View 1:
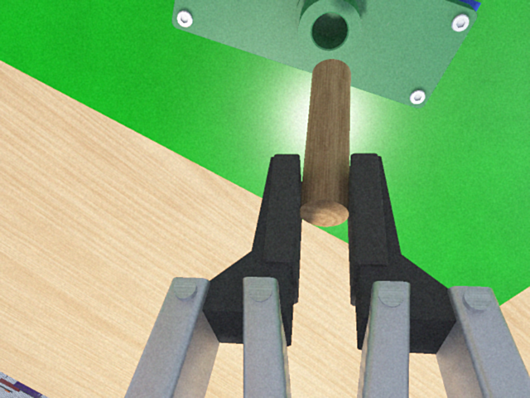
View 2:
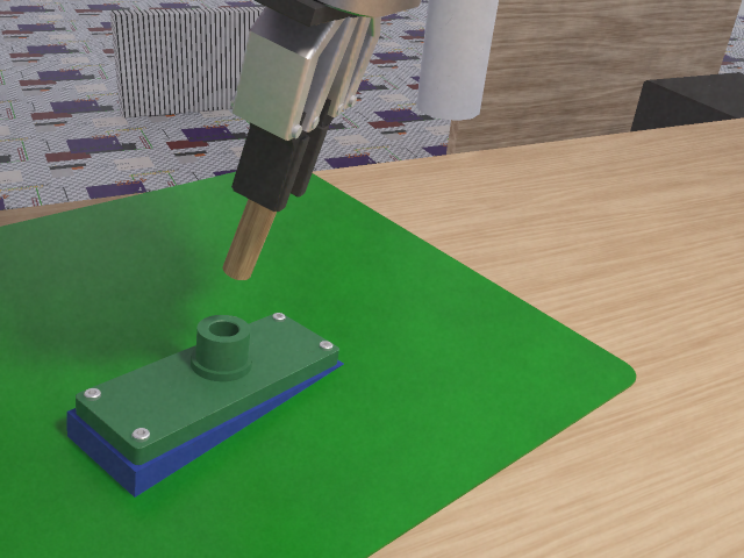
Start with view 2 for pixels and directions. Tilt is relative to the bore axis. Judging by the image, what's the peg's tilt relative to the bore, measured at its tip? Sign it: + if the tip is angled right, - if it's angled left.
-13.5°

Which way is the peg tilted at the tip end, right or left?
Left

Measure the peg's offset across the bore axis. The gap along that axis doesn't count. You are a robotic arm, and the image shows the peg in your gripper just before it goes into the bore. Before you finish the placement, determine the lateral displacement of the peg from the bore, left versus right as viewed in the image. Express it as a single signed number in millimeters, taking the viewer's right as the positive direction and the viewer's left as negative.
+4 mm

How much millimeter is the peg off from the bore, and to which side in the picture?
4 mm to the right

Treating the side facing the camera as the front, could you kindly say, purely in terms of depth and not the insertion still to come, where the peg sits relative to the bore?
In front of it

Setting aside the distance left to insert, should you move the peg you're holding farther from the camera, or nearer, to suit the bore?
Farther

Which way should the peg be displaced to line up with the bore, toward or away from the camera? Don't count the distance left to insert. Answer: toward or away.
away

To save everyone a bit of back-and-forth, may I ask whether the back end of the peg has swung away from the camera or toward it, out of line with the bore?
Toward
